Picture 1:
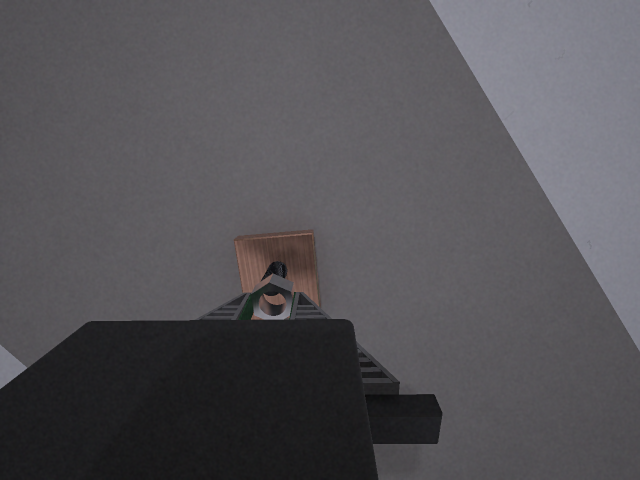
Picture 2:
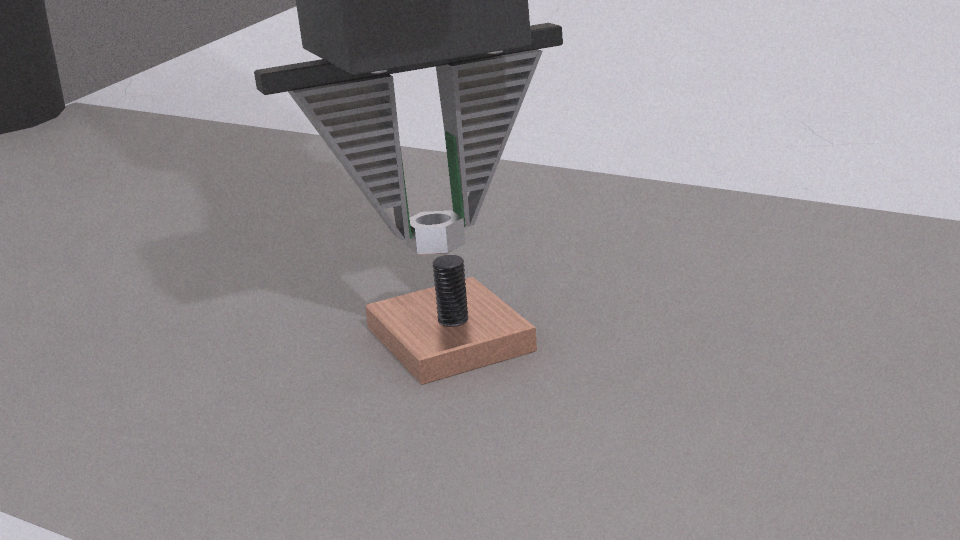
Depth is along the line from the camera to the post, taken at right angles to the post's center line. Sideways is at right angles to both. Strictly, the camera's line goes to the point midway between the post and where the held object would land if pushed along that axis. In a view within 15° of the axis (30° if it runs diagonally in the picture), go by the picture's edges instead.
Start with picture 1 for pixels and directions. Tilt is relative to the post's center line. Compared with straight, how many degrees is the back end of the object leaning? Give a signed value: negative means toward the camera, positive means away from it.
+4.0°

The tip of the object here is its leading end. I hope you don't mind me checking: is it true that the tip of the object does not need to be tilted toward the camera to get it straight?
Yes

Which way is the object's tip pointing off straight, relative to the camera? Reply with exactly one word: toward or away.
toward

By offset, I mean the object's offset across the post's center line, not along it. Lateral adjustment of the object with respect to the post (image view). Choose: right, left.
Left

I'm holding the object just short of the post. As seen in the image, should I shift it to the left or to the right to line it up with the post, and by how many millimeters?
To the left, 3.3 mm

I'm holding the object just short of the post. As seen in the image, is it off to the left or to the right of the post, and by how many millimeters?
To the right, 3.3 mm
